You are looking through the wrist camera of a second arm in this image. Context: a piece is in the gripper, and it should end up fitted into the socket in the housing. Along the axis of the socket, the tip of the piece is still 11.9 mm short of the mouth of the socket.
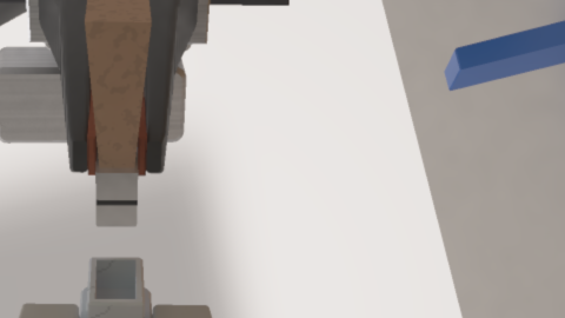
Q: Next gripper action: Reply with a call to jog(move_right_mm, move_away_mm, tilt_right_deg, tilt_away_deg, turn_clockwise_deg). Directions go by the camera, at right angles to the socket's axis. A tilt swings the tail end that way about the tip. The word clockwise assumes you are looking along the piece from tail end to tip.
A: jog(0.0, 0.0, 0, 0, 0)

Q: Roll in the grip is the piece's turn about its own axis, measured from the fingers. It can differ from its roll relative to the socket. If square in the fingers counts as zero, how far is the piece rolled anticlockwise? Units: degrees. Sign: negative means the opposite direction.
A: 0

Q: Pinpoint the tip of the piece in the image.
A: (116, 209)

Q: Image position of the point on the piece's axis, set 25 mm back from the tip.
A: (117, 38)

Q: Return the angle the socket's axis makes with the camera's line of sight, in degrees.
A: 59°

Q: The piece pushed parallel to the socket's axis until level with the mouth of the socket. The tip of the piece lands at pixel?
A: (116, 278)
